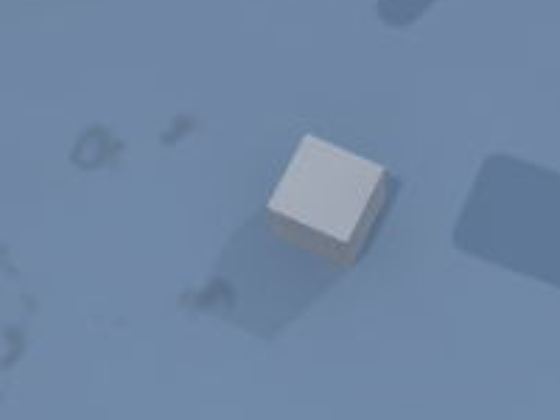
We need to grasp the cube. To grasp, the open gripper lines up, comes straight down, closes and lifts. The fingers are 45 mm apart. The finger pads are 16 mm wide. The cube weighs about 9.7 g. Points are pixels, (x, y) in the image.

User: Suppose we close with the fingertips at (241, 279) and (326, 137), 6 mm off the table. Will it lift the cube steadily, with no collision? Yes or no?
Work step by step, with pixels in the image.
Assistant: Way in: clear.
The fingers overlap it by 16 mm from their tips.
Width at the pads: 21 mm
Once gripped, the pads press on it head-on.
Weight: about 9.7 g
Center of mass: (328, 202), 9 mm horizontally from the middle of where it's gripped
The pads can hold that.
Answer: Yes
